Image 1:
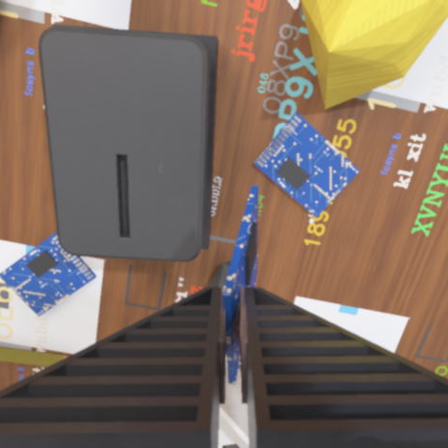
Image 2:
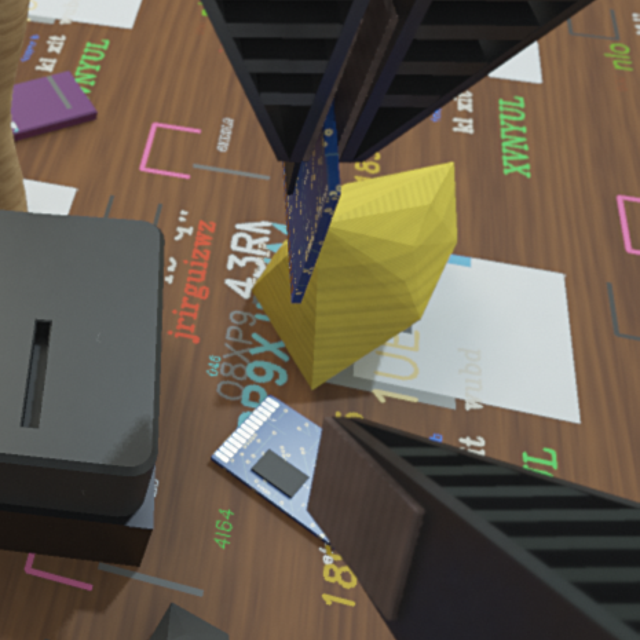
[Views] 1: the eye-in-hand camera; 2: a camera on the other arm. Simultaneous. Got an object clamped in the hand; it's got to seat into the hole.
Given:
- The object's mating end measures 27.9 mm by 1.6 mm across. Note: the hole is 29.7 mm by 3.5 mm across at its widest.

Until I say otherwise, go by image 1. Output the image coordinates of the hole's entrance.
(123, 198)
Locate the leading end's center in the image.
(255, 231)
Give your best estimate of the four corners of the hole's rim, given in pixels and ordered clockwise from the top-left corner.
(116, 154), (126, 155), (129, 238), (119, 237)
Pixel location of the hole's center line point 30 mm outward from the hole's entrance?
(100, 223)
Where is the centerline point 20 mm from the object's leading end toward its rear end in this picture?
(243, 282)
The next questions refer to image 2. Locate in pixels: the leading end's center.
(291, 231)
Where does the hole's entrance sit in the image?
(36, 371)
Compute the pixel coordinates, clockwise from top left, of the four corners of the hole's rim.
(36, 320), (50, 321), (37, 427), (21, 425)
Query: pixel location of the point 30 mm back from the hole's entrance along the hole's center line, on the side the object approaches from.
(39, 284)
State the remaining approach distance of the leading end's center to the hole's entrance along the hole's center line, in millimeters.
44.5 mm
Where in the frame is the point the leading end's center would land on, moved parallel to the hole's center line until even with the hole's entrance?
(234, 373)
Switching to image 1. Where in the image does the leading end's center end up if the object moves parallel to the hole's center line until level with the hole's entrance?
(249, 192)
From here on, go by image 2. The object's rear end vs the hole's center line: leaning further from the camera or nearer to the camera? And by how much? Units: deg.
19.9° nearer
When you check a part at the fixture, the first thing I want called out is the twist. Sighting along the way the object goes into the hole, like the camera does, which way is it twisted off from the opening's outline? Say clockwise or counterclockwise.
counterclockwise
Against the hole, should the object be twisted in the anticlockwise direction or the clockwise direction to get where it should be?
clockwise
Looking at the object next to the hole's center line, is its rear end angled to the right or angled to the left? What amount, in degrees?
6.6° left
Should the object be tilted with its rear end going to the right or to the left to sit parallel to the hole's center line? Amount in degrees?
6.6° right
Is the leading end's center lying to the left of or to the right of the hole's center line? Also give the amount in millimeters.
43.5 mm right
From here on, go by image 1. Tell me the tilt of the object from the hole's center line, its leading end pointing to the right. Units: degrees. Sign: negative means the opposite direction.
10.1
